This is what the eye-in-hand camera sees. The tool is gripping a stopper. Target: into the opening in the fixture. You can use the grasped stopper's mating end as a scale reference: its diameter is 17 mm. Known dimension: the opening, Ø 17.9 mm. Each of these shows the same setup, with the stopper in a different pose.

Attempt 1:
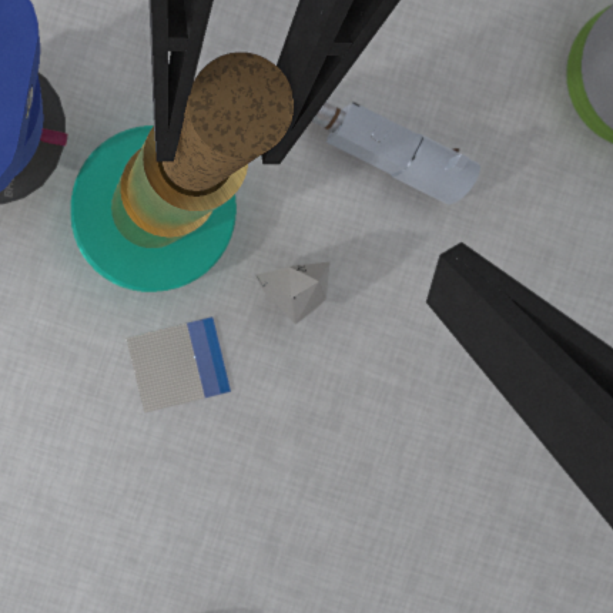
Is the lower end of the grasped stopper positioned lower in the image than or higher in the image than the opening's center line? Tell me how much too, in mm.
higher, 0.1 mm

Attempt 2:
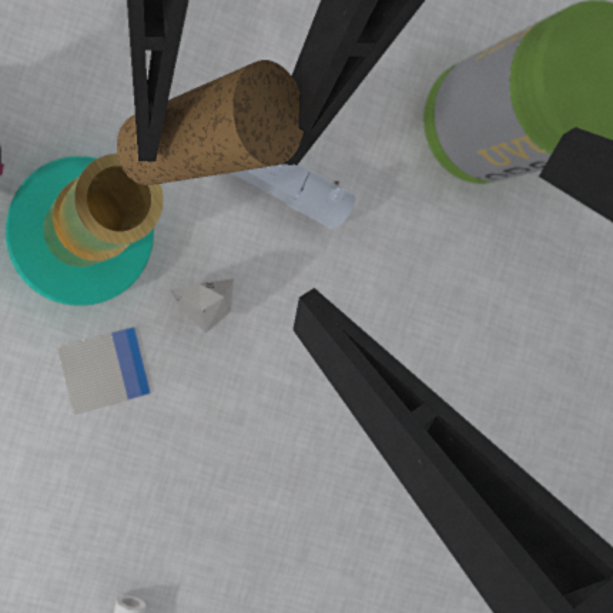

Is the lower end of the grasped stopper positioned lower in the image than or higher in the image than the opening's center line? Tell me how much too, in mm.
higher, 6.1 mm

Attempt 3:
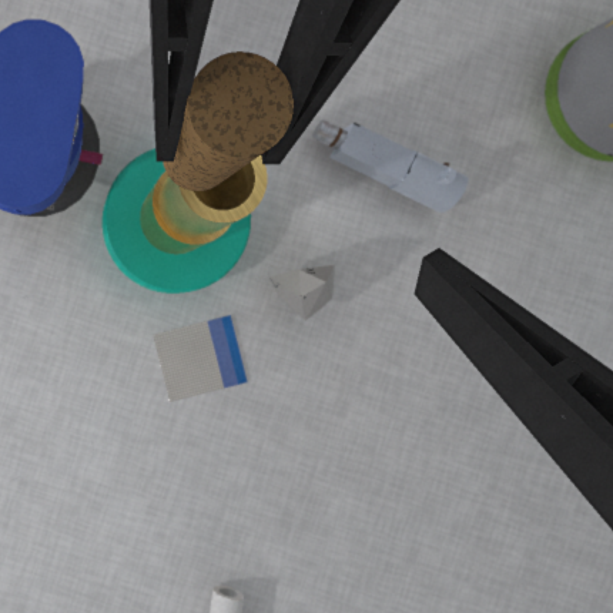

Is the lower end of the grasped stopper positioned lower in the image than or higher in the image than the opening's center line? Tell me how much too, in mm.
lower, 1.1 mm

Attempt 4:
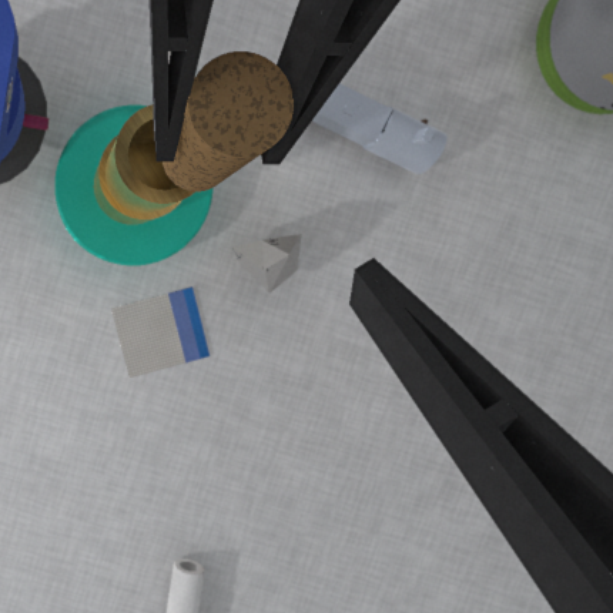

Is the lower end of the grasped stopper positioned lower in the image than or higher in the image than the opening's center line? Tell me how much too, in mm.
lower, 2.7 mm

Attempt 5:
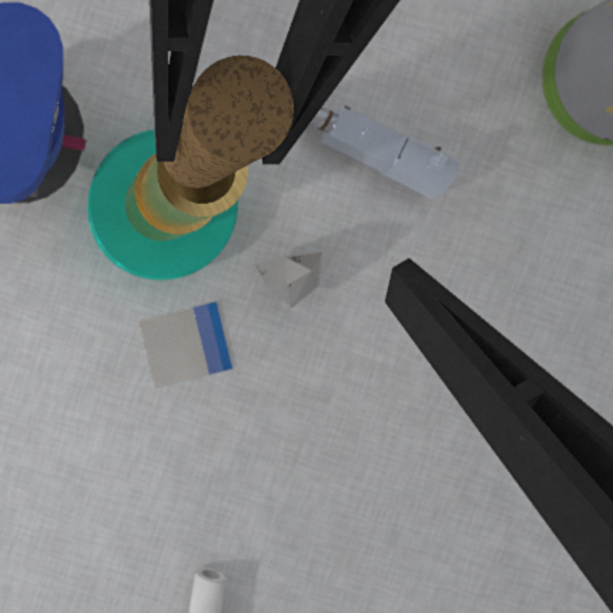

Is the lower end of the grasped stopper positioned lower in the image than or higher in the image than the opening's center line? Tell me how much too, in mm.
lower, 0.3 mm
